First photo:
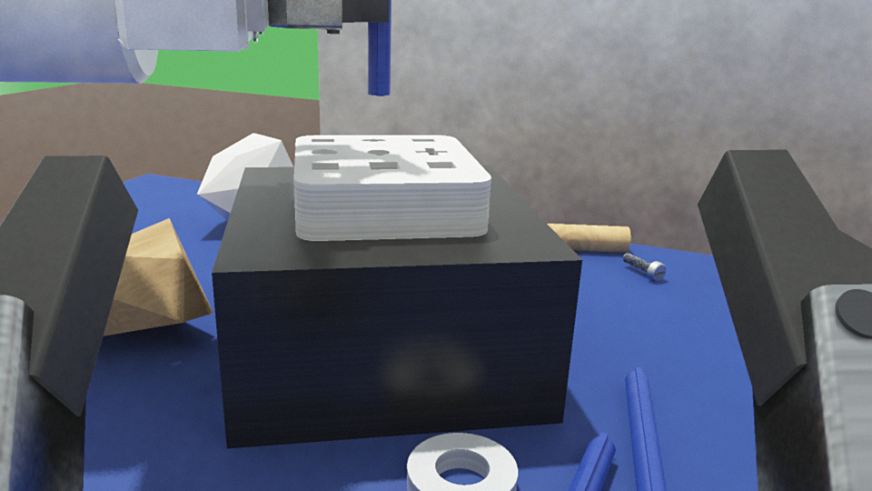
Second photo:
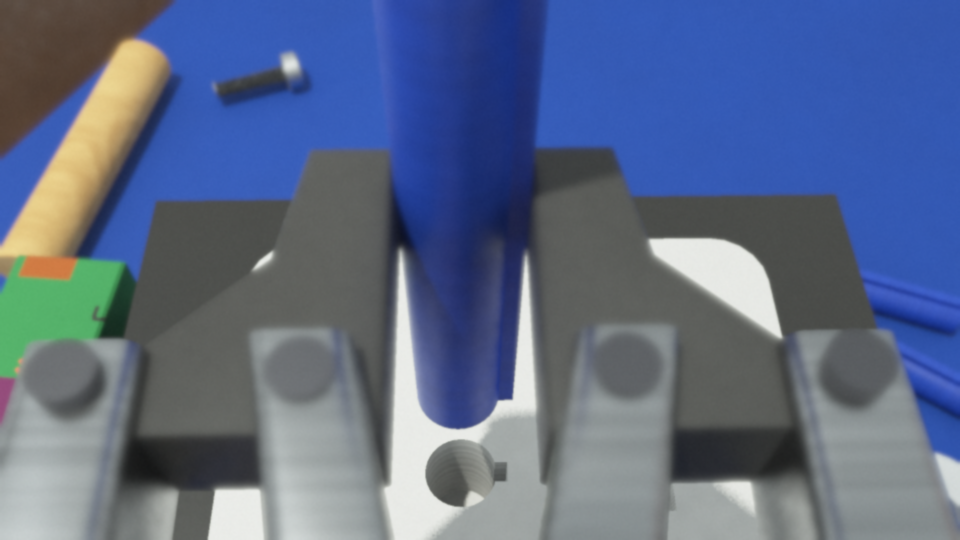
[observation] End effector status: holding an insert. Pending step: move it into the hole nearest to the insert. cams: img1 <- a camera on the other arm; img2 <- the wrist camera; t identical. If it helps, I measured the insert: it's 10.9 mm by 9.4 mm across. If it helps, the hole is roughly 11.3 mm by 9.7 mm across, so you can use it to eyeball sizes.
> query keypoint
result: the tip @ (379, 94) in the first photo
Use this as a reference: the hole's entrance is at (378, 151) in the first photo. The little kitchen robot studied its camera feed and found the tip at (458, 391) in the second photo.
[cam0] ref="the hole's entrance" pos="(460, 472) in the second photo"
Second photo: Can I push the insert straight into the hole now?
Yes. It's lined up and straight, so guide it straight in.
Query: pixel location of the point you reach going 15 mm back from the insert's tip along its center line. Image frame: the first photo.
(379, 56)
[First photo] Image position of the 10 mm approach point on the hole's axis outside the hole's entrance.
(378, 128)
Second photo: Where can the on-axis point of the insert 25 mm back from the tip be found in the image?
(454, 267)
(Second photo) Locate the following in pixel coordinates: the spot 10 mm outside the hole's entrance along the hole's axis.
(460, 442)
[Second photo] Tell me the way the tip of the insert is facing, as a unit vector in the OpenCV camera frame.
[-0.01, 0.56, 0.83]
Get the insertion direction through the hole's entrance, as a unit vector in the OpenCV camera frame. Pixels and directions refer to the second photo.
[-0.01, 0.56, 0.83]
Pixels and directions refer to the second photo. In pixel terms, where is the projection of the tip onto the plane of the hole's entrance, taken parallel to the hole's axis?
(460, 472)
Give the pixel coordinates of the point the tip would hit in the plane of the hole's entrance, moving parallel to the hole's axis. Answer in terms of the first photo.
(378, 151)
